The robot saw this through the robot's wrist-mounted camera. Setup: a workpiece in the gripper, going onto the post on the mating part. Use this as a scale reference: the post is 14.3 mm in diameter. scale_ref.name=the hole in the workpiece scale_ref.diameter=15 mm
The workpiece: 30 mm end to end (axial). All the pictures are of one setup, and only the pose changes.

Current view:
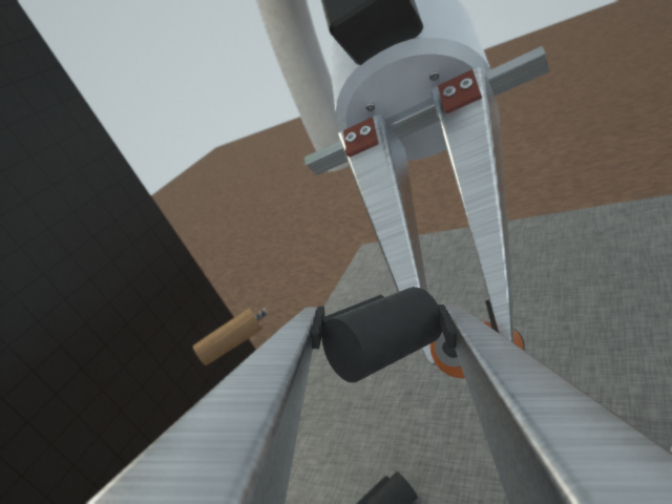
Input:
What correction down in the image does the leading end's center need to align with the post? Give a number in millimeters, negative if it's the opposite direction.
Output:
9.5
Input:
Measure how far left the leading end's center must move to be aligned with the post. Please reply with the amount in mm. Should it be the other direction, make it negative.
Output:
-1.4
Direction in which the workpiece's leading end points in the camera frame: [0.77, -0.22, 0.60]

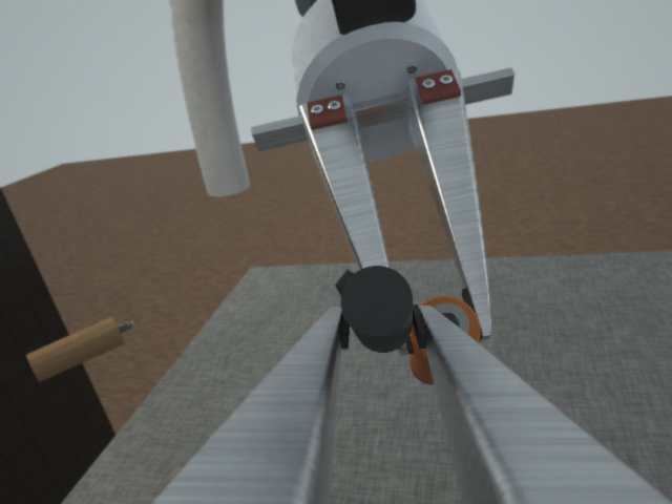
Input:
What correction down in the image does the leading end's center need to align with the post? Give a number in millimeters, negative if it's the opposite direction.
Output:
-0.6
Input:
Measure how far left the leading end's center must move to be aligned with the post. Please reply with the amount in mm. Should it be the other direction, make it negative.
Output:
-19.2
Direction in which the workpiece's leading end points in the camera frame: [0.14, 0.33, 0.93]

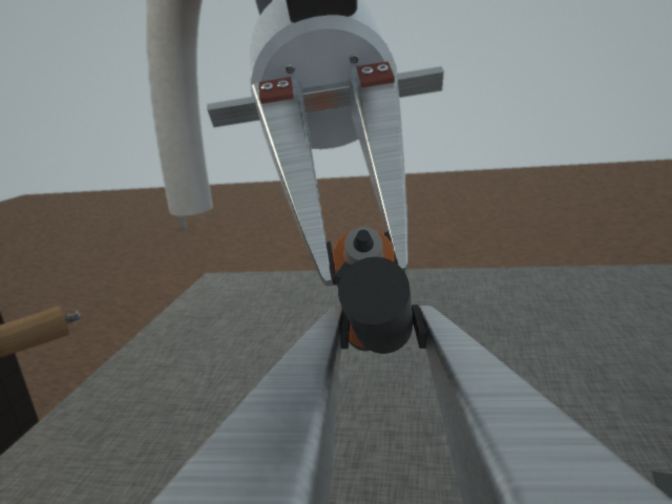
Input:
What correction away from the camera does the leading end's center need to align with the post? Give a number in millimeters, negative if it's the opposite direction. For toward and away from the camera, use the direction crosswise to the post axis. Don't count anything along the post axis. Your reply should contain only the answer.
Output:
31.3
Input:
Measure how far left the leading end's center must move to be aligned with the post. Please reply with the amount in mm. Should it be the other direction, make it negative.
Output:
6.8
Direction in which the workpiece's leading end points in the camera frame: [0.16, 0.42, 0.89]

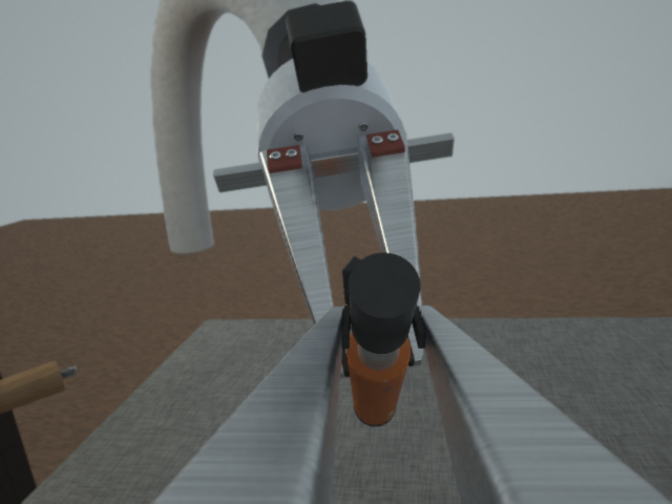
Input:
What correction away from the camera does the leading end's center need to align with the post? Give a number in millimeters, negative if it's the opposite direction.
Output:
0.2
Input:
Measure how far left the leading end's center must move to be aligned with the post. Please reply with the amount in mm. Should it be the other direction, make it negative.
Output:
0.1
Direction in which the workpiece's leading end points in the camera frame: [0.04, 0.47, 0.88]

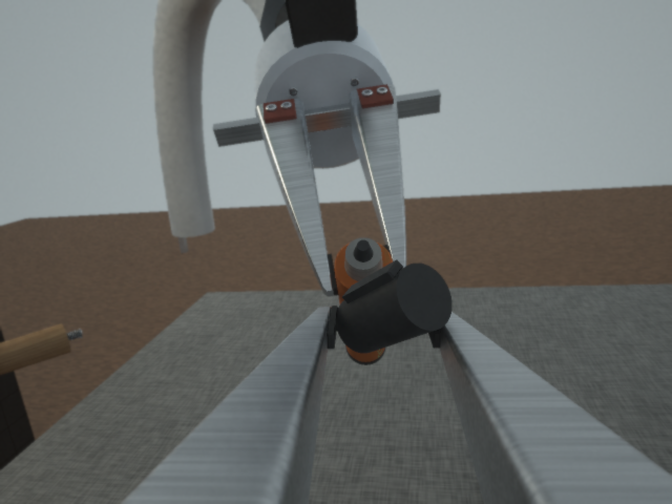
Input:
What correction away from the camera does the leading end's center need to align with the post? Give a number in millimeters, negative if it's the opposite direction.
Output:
31.7
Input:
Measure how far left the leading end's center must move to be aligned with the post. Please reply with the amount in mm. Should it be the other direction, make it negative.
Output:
-1.7
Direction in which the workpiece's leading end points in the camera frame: [-0.49, 0.36, 0.79]

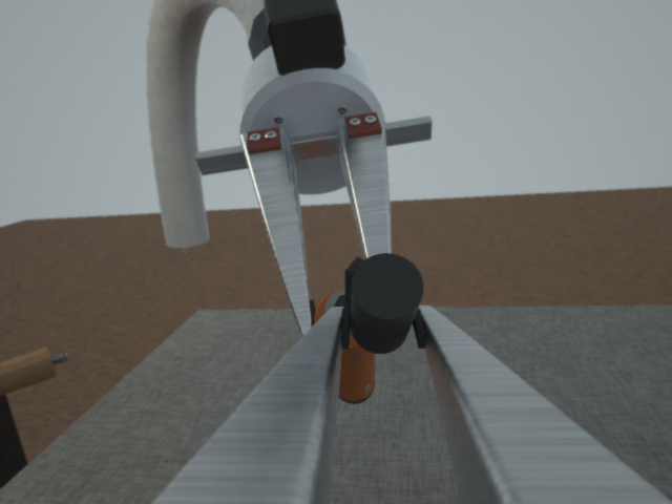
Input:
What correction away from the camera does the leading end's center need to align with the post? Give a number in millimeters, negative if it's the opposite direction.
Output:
11.8
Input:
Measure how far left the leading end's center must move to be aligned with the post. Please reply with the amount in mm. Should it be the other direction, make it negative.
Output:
10.6
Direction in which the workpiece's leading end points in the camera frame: [0.01, 0.46, 0.89]

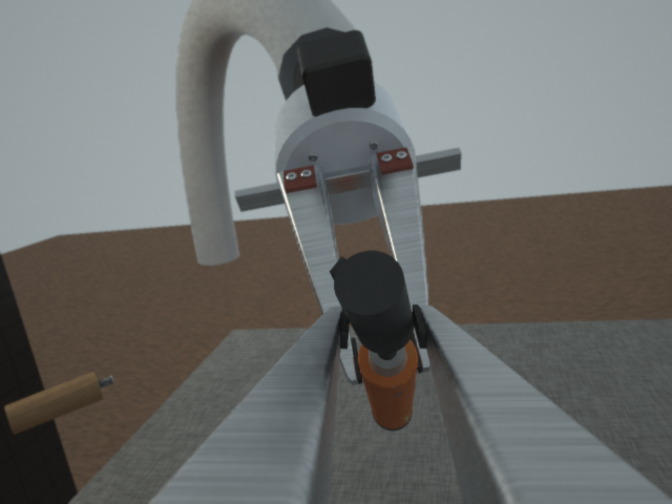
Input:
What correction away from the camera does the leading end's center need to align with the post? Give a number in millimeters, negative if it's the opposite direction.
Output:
1.9
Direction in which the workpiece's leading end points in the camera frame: [0.21, 0.49, 0.85]

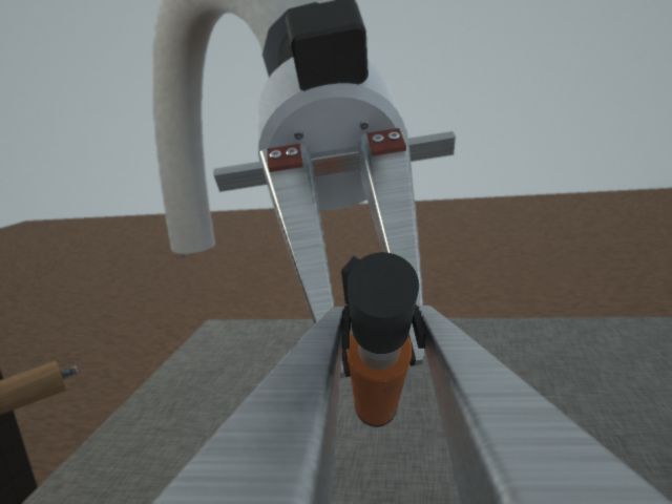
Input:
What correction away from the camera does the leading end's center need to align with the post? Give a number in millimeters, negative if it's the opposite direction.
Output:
0.0
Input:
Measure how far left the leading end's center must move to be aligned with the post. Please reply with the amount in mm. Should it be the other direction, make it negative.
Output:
0.0
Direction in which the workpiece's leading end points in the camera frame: [0.06, 0.47, 0.88]
